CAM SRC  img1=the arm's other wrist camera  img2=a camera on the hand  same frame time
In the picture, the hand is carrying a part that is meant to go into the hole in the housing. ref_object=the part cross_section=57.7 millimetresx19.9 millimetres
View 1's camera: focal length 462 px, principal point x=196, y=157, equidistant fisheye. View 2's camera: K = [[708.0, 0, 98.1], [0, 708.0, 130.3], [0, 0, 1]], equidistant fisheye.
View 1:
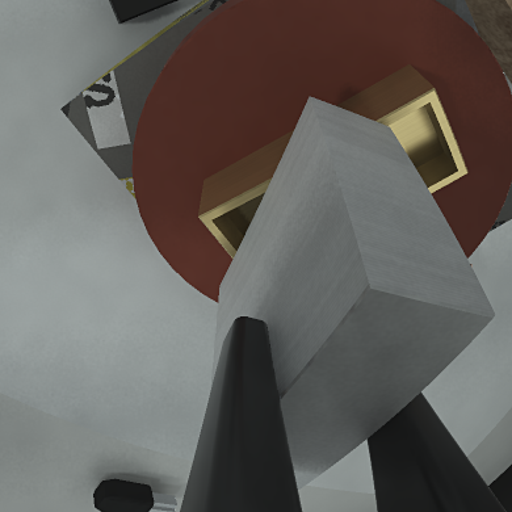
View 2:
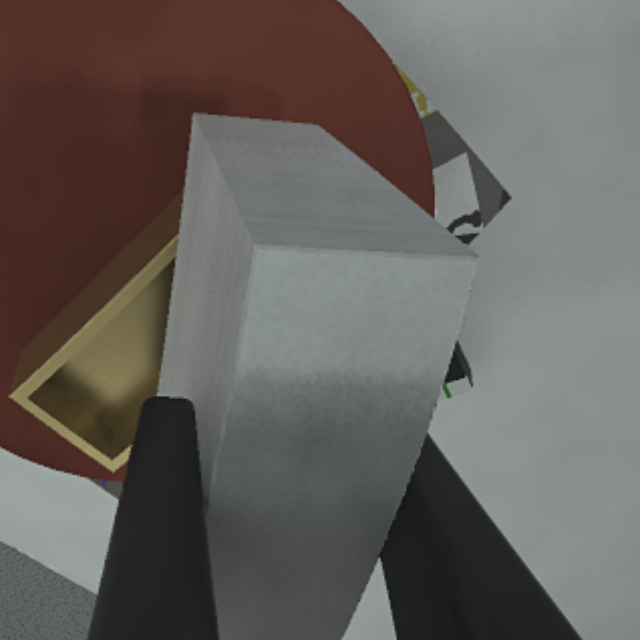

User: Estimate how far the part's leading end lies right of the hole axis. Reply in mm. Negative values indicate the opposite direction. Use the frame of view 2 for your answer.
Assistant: 9
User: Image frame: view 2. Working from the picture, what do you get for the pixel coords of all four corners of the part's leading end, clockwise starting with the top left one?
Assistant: x=192, y=112, x=317, y=124, x=259, y=432, x=152, y=427
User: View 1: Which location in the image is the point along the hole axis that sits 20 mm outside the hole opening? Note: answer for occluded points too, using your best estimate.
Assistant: x=352, y=250
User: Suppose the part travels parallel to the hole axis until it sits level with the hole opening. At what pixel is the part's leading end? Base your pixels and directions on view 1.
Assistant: x=297, y=214
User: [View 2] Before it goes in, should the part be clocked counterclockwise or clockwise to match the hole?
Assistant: clockwise
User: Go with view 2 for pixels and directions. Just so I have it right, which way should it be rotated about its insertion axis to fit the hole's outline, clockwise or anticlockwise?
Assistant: Clockwise
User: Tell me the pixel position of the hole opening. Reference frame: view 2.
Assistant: x=184, y=329
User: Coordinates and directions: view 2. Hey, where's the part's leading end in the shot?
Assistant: x=231, y=289
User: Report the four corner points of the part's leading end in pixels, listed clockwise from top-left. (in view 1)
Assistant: x=309, y=95, x=389, y=126, x=286, y=303, x=219, y=285
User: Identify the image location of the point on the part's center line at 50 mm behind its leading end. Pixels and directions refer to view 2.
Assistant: x=290, y=486
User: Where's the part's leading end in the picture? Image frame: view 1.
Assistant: x=297, y=215
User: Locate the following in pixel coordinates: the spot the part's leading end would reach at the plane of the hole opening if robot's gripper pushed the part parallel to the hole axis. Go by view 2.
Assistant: x=231, y=289
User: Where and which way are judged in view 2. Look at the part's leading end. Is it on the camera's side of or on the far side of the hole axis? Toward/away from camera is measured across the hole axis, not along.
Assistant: Camera's side
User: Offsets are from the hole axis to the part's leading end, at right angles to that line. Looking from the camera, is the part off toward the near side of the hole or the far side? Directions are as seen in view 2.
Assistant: Near side
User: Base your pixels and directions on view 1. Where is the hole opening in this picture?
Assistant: x=337, y=196
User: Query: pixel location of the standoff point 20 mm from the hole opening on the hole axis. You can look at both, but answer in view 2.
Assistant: x=193, y=393
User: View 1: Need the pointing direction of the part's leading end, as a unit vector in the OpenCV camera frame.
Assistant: [0.10, -0.47, 0.88]
